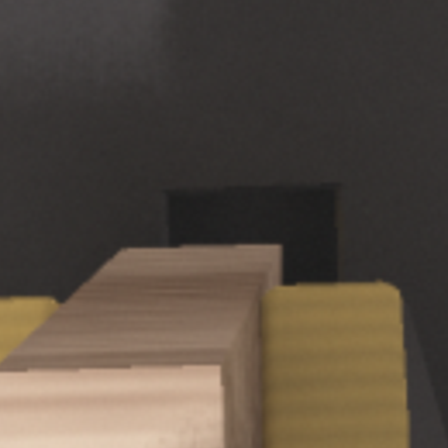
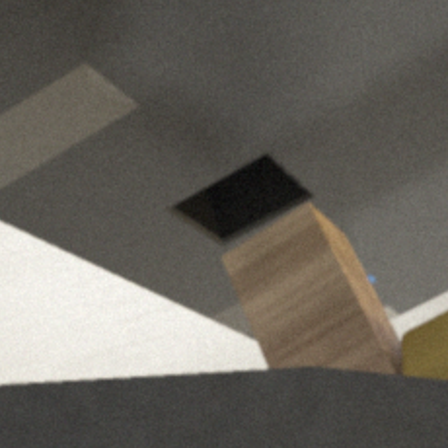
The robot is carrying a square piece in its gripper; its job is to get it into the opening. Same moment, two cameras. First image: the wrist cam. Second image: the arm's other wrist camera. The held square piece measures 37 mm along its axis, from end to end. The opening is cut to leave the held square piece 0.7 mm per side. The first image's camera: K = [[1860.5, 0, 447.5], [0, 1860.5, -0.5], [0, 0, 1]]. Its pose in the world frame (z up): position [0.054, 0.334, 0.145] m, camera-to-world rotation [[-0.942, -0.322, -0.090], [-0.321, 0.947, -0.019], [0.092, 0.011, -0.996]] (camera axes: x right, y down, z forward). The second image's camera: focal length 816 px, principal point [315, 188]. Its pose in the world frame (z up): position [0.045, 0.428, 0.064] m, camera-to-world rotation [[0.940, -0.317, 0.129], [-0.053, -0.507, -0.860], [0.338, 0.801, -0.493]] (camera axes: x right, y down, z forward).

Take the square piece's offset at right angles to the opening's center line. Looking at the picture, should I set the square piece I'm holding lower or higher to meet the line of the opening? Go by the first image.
higher
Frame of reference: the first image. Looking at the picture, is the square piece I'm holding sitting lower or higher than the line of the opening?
lower
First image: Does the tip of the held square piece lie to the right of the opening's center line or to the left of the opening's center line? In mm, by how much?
left, 3.1 mm
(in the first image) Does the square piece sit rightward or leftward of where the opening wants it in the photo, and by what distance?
Leftward, 3.1 mm
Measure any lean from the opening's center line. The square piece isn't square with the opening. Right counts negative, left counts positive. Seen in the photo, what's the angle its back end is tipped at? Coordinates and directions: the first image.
4.1°
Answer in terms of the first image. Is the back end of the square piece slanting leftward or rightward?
It slants leftward.
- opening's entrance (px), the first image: [254, 277]
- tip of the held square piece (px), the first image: [203, 325]
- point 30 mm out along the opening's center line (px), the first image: [246, 370]
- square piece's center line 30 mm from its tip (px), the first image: [132, 443]
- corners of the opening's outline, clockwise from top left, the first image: [166, 196], [336, 190], [340, 357], [171, 364]
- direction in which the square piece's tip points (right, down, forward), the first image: [-0.02, -0.01, 1.00]
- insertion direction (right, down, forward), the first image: [-0.09, -0.01, 1.00]
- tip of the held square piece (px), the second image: [285, 245]
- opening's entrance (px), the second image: [243, 202]
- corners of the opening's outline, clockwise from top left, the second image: [171, 209], [266, 156], [309, 196], [224, 243]
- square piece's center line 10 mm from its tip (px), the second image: [326, 331]
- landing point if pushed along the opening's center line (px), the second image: [261, 183]
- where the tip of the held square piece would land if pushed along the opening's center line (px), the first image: [208, 303]
